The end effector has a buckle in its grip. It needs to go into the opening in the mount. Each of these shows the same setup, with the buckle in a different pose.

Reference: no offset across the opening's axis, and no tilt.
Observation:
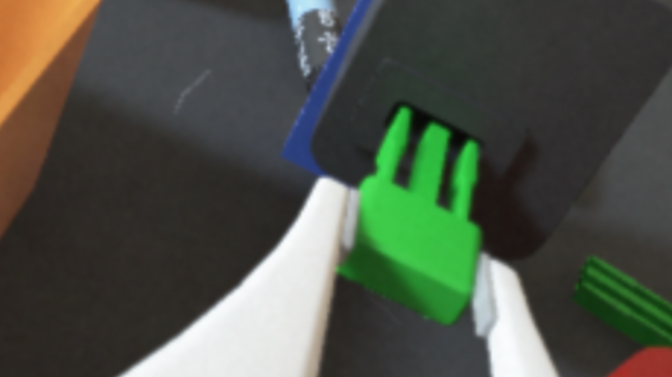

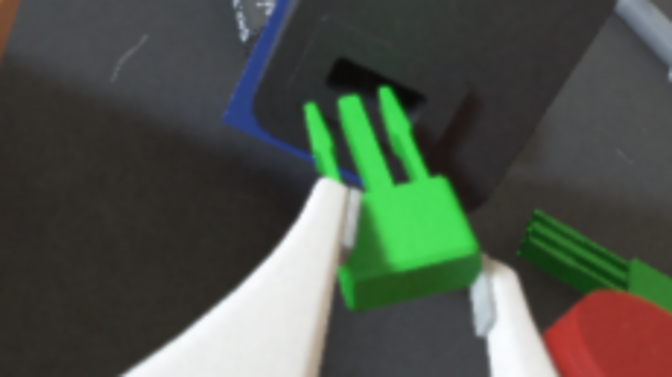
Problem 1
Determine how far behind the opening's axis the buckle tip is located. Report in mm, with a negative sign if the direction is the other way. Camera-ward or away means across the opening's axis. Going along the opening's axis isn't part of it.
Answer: 2.3

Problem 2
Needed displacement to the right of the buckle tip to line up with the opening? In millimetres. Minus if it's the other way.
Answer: 4.6

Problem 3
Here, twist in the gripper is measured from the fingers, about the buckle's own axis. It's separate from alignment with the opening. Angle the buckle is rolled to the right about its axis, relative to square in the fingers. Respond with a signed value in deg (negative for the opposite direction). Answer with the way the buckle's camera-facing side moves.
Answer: -32

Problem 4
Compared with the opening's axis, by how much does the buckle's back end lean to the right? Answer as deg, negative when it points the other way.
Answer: 19

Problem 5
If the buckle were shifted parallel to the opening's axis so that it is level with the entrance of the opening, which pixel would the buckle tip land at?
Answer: [351, 97]

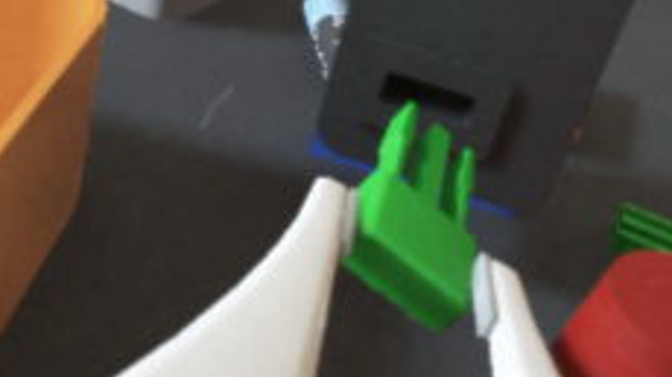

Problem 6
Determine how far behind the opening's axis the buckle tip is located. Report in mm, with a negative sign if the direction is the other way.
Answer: 0.3

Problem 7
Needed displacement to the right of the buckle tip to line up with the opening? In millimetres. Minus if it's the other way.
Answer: -2.9

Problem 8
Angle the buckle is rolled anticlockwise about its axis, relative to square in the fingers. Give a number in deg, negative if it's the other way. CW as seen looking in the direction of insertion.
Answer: -14

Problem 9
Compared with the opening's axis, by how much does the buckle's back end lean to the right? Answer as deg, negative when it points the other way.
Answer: 0

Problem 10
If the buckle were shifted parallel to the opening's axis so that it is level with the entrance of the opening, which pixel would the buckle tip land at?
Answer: [440, 104]
